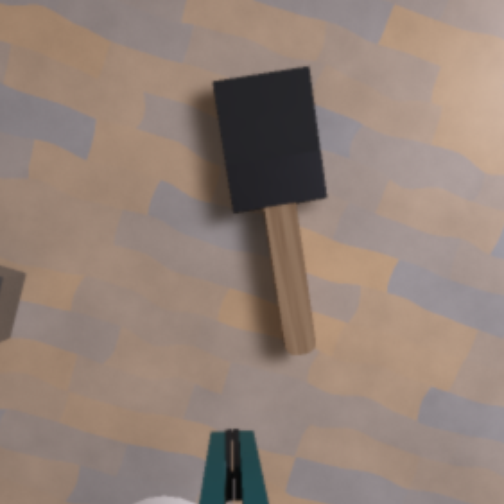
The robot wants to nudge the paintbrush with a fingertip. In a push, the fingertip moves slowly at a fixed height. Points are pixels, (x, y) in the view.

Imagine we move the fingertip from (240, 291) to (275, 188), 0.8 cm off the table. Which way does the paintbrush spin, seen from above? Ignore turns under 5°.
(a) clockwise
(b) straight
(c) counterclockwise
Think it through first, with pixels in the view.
In the view, it goes mostly up.
The center of mass is at (277, 191).
The push's line passes through the center of mass.
Pushing up, through the center of mass, slides it with almost no turn.
Answer: b
